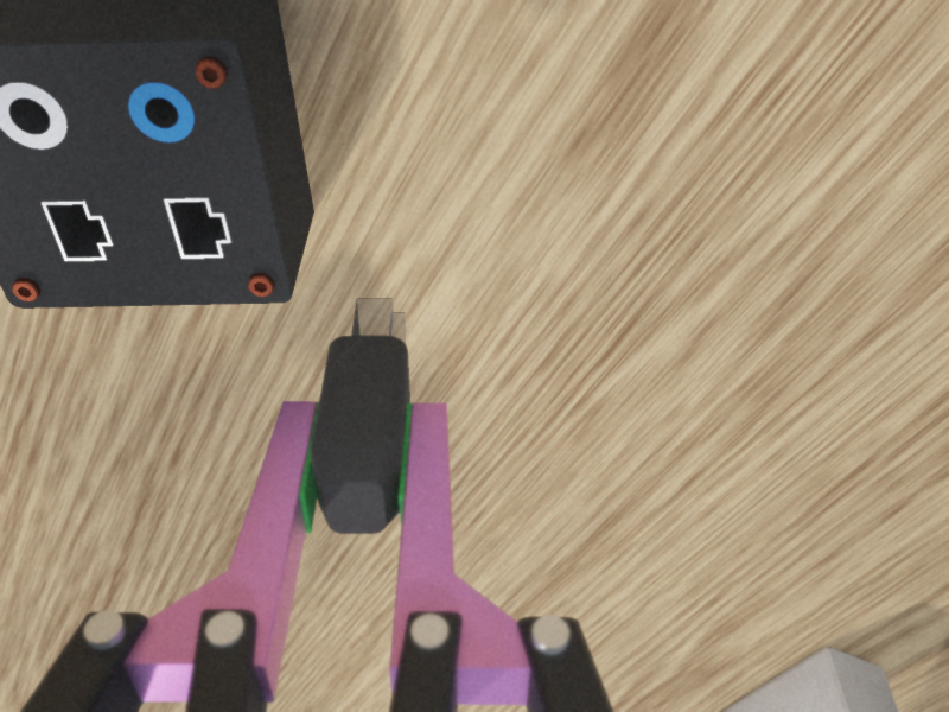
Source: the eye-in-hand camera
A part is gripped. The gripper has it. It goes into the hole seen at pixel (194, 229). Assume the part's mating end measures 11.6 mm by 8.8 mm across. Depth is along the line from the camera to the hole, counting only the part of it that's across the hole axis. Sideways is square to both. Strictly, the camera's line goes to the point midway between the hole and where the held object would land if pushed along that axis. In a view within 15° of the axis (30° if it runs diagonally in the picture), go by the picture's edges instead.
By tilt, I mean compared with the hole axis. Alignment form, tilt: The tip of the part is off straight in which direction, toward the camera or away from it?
The tip is off straight by 2° away from the camera.
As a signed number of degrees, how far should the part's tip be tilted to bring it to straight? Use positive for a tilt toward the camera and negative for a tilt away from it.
+2°
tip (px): (376, 322)
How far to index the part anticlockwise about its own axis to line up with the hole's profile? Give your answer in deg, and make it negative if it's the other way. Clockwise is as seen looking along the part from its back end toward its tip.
2
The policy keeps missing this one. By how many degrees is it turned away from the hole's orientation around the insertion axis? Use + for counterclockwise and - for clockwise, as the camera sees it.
-2°
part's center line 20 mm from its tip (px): (368, 392)
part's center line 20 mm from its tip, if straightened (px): (366, 395)
